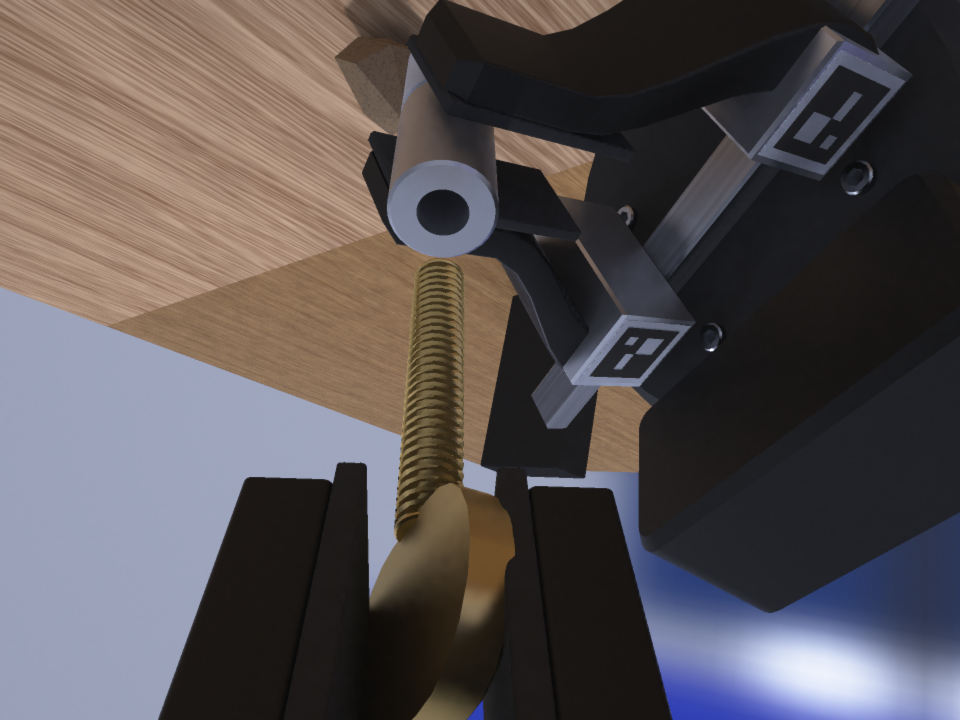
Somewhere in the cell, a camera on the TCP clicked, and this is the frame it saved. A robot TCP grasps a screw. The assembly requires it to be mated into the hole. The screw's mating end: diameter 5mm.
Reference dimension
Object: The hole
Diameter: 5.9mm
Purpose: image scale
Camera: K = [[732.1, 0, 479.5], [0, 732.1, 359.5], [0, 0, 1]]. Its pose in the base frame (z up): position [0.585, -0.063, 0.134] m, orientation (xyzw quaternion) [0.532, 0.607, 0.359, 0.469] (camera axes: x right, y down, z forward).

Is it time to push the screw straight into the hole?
Yes. It's lined up and straight, so slide it straight in.
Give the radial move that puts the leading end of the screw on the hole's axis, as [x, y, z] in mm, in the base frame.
[0.0, 0.1, 0.0]
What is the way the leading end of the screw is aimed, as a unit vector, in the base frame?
[0.49, -0.18, -0.85]
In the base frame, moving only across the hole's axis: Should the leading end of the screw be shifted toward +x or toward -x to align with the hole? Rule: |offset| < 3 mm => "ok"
ok
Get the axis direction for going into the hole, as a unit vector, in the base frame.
[0.49, -0.18, -0.85]
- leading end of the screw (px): (439, 277)
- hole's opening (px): (443, 213)
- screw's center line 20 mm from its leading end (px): (433, 427)
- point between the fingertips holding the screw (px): (428, 549)
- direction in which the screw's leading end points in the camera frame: [-0.02, -0.68, 0.74]
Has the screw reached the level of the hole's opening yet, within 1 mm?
no
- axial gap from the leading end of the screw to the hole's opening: 11.9 mm
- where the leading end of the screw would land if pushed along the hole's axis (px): (442, 213)
